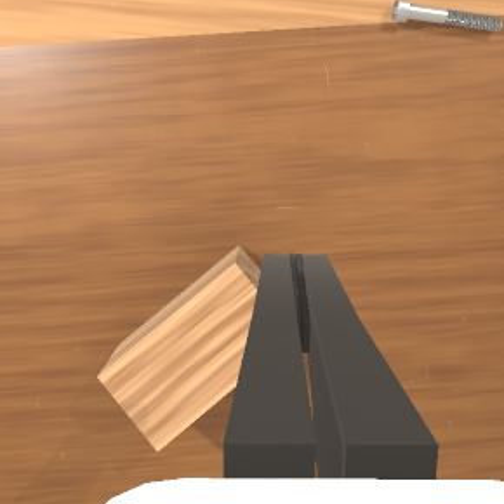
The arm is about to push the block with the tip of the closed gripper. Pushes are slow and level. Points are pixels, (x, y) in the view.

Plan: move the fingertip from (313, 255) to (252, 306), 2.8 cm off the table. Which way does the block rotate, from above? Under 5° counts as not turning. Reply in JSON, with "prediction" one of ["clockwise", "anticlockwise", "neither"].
{"prediction": "neither"}
